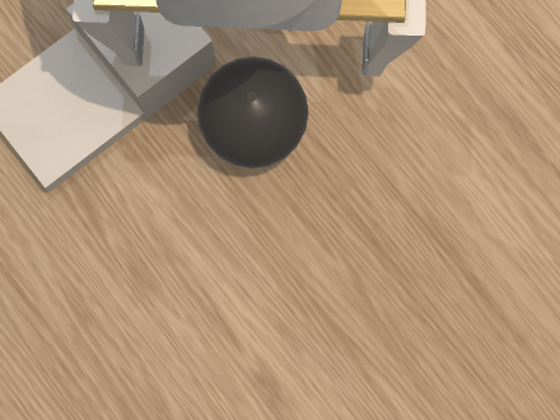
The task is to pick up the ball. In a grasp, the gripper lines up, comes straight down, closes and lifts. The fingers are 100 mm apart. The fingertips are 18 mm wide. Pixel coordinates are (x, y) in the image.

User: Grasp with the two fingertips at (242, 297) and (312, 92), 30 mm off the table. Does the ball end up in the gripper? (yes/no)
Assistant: no
